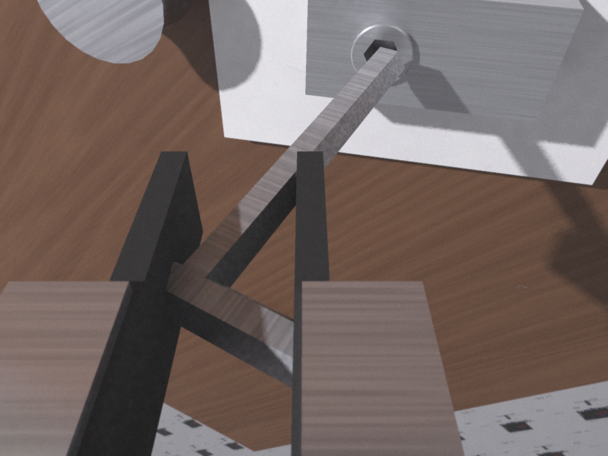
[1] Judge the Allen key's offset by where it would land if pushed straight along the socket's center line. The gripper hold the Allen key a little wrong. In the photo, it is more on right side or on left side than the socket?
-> Right side
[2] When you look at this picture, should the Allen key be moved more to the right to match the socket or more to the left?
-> left
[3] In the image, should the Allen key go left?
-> Yes
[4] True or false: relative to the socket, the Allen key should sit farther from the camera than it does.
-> True
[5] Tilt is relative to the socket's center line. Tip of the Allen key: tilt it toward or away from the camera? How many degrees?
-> Away, 4.8°
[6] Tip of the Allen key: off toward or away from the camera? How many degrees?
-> Toward, 4.8°
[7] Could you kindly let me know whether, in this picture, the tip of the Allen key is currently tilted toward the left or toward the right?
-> The tip is tilted toward the right.
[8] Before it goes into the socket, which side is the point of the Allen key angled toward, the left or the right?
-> It's angled toward the right.
